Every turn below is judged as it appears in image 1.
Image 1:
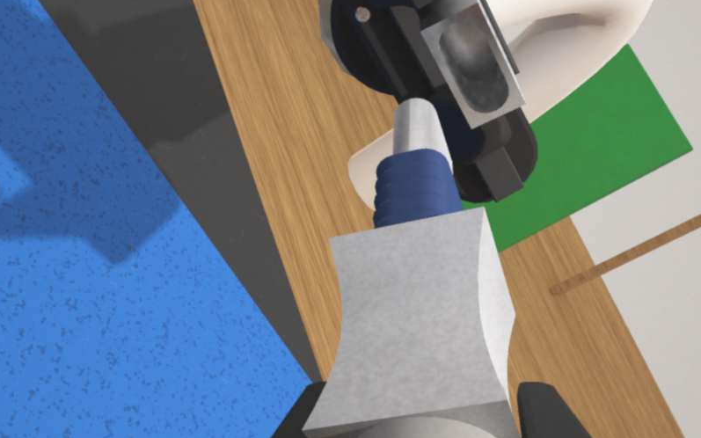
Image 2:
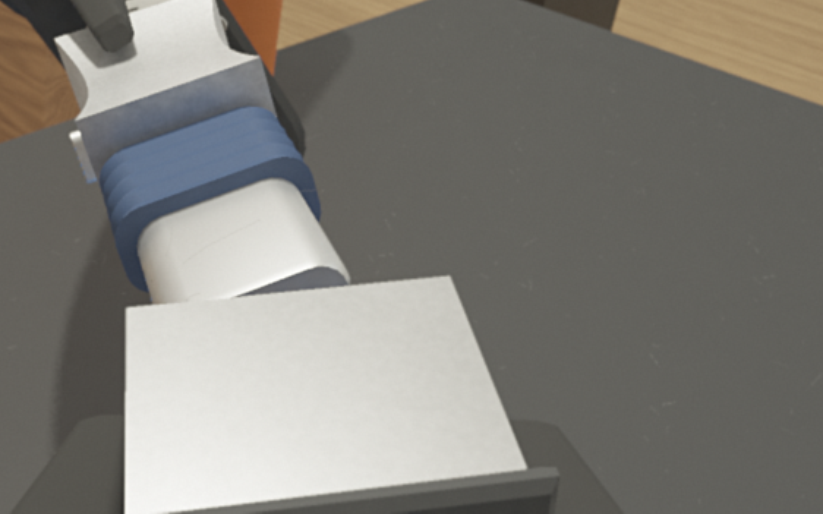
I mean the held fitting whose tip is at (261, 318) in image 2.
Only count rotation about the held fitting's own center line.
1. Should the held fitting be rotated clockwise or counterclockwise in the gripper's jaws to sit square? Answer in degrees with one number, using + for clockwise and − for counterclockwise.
16
